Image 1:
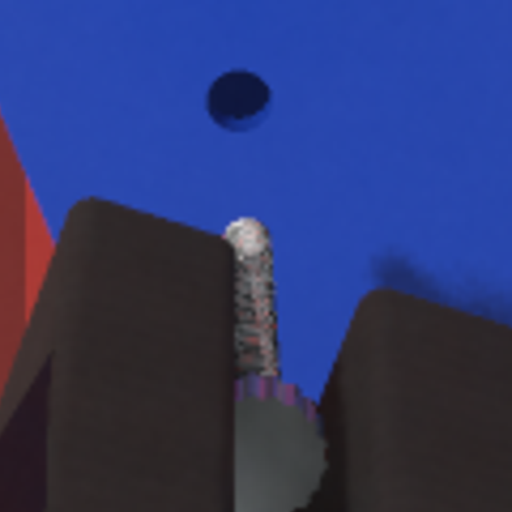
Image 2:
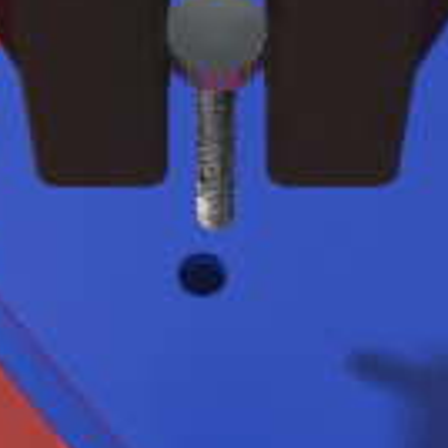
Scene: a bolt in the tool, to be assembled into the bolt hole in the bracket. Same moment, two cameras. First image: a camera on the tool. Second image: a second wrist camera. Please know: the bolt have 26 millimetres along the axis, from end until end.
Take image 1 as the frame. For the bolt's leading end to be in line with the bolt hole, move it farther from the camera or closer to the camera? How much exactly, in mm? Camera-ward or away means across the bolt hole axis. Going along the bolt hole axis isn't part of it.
2.8 mm closer
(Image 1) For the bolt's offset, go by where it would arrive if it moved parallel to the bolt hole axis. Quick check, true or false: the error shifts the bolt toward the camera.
False
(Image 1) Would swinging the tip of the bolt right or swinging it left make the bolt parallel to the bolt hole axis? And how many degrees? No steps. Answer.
0 degrees
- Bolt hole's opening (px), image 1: (239, 101)
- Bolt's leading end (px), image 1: (247, 239)
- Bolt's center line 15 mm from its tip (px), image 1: (252, 355)
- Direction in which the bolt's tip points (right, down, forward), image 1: [-0.02, -0.25, 0.97]
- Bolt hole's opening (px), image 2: (202, 274)
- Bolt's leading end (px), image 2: (215, 215)
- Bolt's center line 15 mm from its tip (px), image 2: (216, 117)
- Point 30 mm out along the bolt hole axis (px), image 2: (200, 89)
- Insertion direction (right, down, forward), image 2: [0.00, 0.48, 0.88]
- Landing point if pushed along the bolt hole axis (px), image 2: (215, 301)
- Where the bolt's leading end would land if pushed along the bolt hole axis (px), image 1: (242, 141)
